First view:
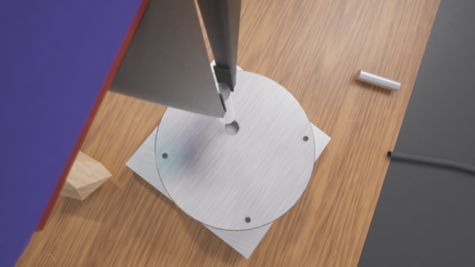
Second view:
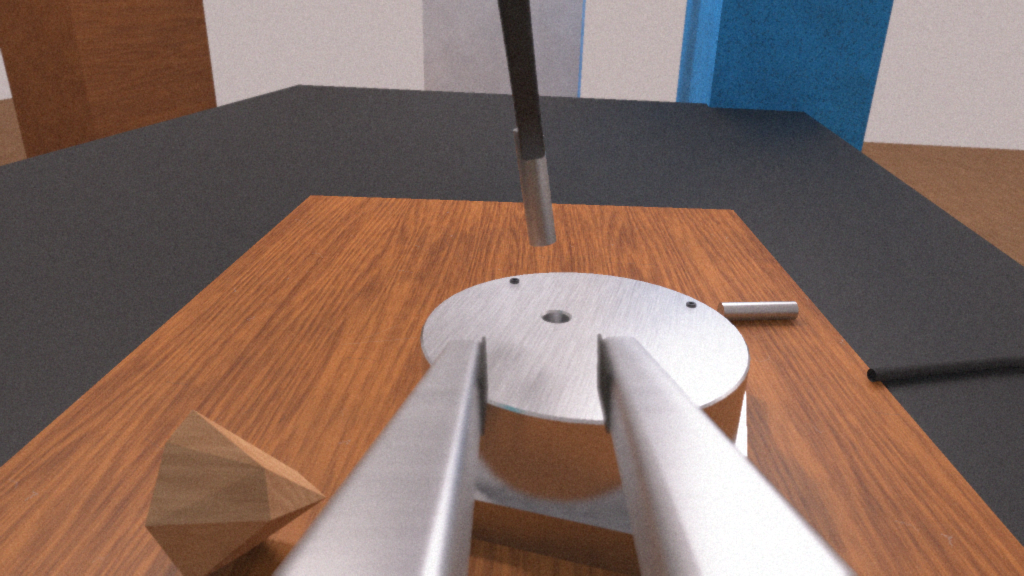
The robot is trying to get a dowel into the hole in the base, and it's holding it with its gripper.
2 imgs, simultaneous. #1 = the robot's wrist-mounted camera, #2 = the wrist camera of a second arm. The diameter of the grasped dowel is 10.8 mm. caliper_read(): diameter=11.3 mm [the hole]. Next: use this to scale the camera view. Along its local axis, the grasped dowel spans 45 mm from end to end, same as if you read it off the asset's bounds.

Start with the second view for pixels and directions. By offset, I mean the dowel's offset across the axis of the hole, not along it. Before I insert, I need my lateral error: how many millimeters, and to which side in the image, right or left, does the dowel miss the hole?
6.8 mm, left
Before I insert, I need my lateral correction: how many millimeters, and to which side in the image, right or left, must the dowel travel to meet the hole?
6.8 mm, right
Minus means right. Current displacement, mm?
6.8 mm
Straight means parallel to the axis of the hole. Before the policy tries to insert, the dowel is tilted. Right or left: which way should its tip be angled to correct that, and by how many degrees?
Left, 9 degrees
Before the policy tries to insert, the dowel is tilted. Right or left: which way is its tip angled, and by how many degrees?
Right, 9 degrees
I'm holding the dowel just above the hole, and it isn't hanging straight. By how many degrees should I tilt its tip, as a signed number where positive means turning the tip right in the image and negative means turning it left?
-9°
